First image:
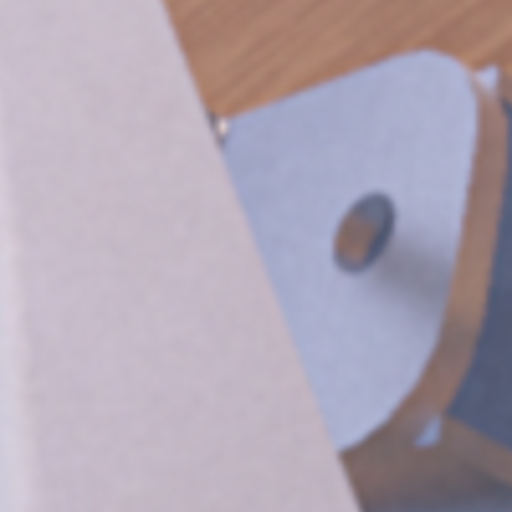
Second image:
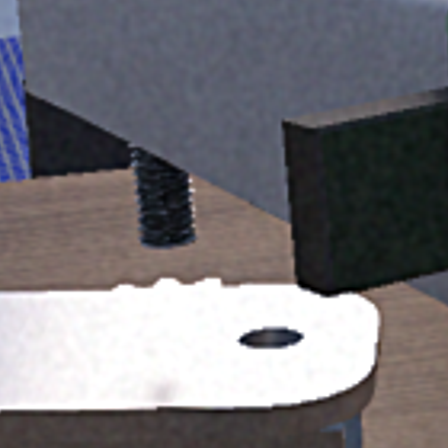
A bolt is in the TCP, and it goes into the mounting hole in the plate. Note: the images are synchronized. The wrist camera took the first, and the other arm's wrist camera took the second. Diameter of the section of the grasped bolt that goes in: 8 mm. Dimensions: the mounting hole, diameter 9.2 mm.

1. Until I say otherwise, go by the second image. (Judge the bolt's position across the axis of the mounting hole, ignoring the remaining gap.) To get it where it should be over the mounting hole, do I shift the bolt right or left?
right
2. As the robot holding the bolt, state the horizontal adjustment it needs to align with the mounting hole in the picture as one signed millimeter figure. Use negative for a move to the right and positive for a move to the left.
-13.0 mm
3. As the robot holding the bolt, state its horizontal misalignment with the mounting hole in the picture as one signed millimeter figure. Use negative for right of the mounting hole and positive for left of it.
+13.0 mm
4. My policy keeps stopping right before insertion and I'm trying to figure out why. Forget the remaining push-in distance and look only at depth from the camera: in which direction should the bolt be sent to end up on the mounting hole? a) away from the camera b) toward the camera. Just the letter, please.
b
